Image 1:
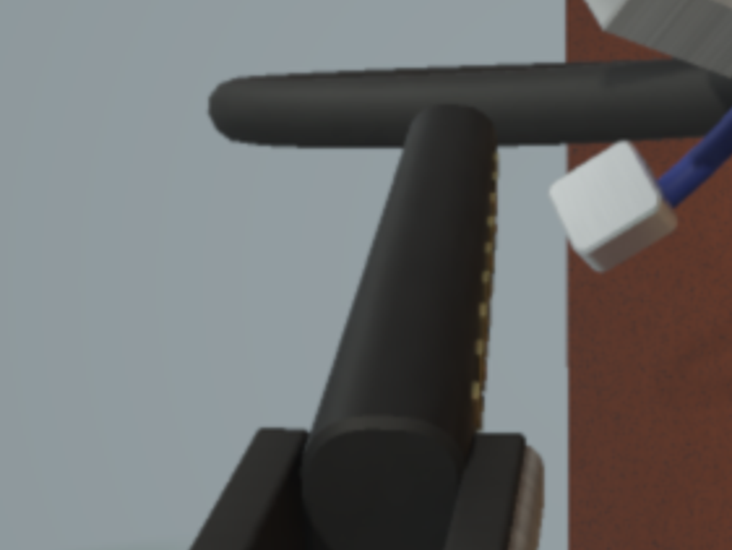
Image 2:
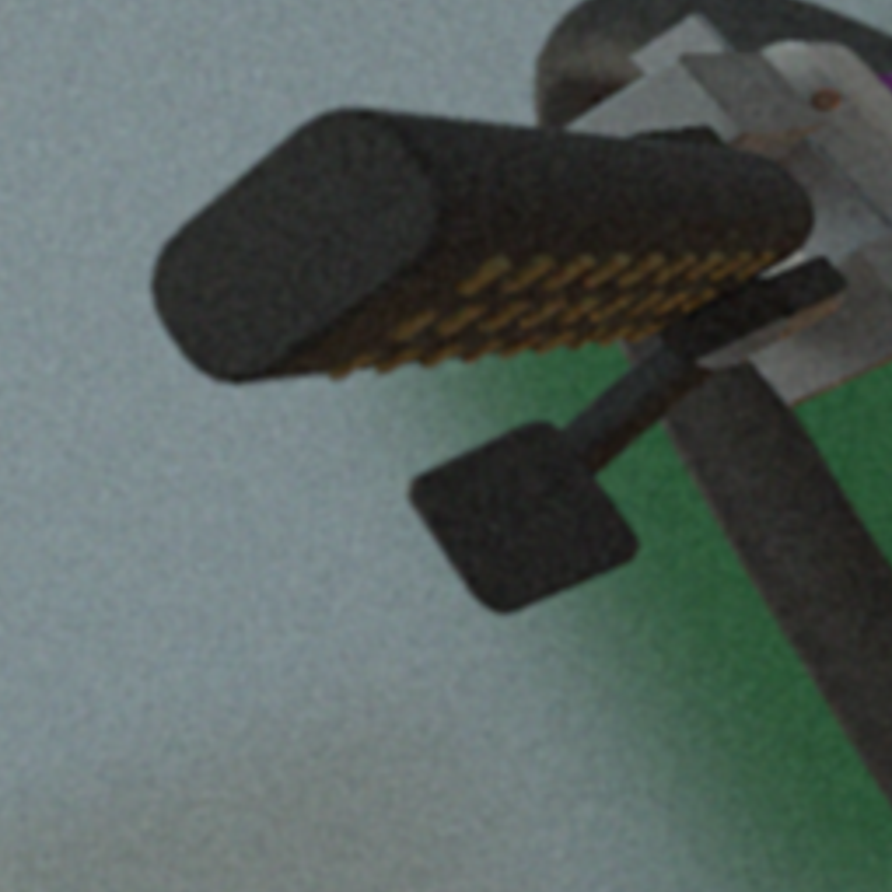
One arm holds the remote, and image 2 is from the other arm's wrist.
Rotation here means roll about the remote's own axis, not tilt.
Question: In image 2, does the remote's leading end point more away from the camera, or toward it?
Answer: toward
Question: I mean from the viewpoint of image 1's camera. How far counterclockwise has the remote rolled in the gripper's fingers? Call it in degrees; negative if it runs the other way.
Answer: -3
